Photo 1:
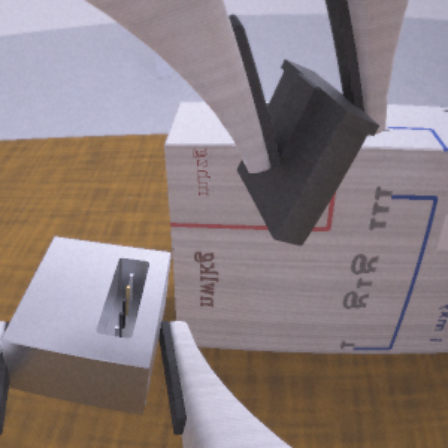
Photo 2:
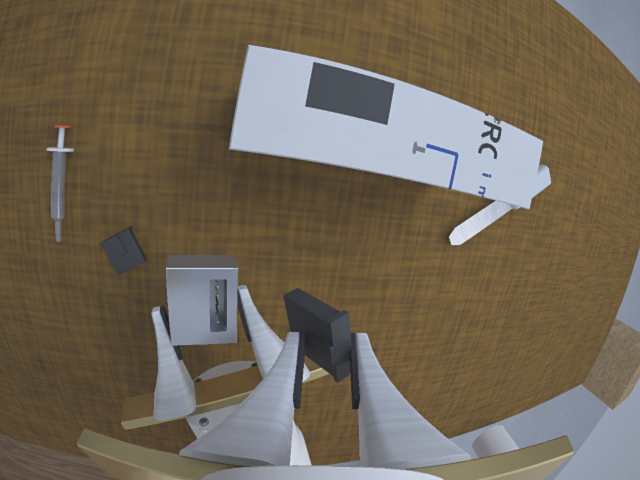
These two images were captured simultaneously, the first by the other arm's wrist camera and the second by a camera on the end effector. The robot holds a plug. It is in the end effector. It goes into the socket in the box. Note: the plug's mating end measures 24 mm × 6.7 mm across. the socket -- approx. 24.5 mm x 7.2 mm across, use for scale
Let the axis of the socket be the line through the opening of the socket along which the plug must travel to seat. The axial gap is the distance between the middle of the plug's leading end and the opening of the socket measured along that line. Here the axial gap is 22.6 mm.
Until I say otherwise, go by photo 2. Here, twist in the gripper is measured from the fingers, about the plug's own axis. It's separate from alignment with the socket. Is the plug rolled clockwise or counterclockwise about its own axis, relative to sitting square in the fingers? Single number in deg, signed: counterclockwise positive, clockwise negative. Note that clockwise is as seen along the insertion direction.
9
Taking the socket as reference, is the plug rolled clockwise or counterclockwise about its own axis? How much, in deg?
counterclockwise, 15 deg
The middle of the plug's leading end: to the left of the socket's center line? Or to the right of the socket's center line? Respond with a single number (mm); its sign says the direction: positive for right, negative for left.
26
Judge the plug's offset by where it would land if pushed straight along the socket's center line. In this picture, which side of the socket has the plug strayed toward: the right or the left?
It has strayed toward the right.
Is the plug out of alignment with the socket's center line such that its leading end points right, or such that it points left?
left
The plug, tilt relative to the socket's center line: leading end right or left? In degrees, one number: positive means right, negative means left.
-17
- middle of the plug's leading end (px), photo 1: [266, 205]
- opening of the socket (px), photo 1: [125, 294]
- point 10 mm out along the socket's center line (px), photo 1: [126, 257]
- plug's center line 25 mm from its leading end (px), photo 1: [327, 89]
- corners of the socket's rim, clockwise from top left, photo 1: [119, 257], [150, 261], [131, 339], [94, 332]
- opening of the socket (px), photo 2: [218, 306]
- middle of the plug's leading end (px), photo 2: [295, 318]
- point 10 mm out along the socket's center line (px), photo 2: [220, 318]
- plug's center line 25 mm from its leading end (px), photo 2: [342, 349]
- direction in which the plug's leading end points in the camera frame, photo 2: [-0.64, -0.22, 0.74]
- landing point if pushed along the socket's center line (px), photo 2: [279, 292]
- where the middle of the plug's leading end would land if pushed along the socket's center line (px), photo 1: [246, 293]
